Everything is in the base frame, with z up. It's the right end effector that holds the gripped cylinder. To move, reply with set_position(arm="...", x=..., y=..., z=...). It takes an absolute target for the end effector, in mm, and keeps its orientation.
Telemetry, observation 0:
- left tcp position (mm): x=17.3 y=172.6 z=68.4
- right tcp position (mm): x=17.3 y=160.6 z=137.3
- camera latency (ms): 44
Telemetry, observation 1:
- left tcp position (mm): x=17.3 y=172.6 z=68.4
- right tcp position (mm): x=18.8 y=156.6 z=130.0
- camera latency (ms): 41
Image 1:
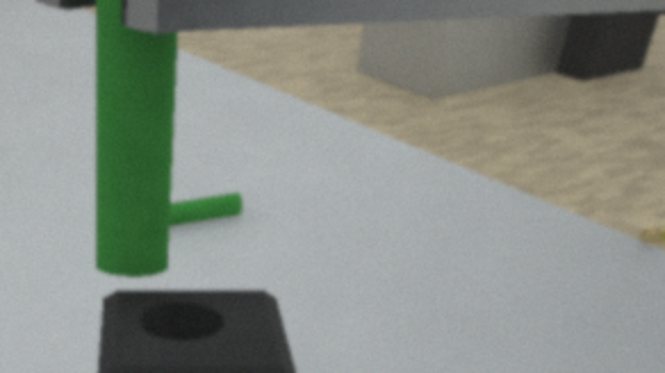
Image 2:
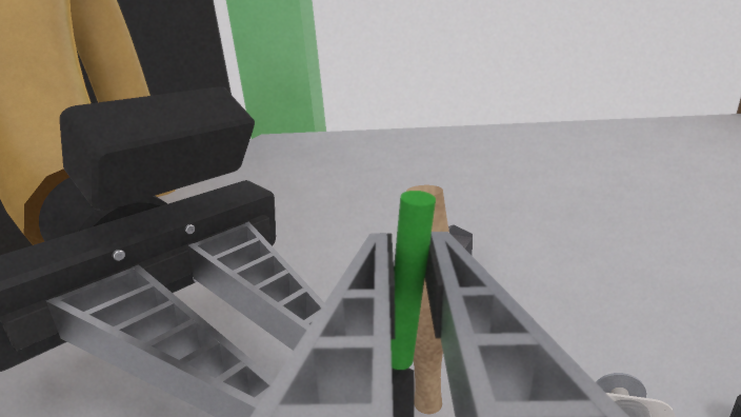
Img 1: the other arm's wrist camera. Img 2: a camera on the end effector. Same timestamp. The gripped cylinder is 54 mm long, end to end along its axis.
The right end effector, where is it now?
x=18.8 y=156.6 z=130.0
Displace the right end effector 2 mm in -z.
set_position(arm="right", x=18.8, y=156.6, z=128.0)
